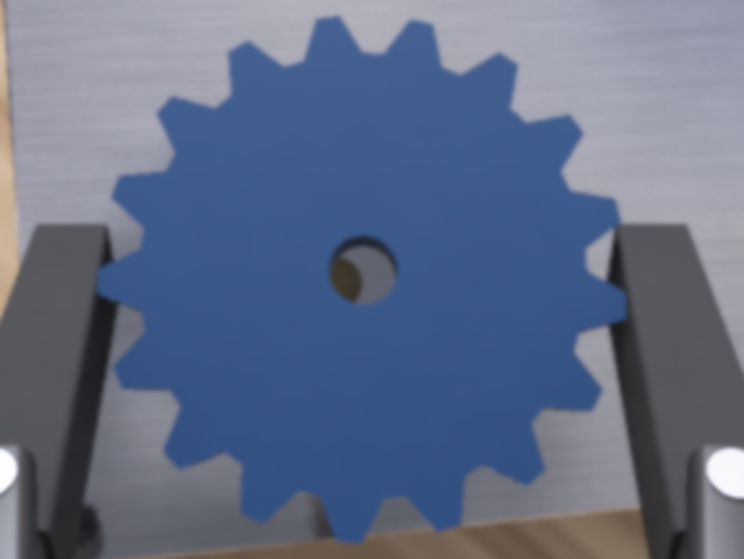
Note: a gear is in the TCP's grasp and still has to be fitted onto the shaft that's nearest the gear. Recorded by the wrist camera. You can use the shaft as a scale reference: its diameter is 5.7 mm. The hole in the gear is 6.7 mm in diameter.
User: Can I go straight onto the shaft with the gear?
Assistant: No. Tilt the gear's back end 8 degrees right and 6 degrees down in the image, pivoting on its leading end. Shift the gear 2.0 mm left. Then push it straight on.
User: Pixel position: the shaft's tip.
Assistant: (336, 283)
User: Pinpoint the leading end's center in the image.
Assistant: (362, 279)
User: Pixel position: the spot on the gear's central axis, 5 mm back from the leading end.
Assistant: (362, 274)
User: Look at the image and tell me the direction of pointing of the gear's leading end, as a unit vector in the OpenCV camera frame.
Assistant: [0.00, 0.18, 0.98]
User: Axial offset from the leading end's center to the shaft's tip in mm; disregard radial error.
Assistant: Hard to tell from nearly end-on: roughly 0 to 12 mm. A look from the side would settle it.
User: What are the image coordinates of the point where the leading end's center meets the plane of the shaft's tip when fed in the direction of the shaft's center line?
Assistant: (354, 279)
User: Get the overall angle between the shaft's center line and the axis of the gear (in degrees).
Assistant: 10 degrees
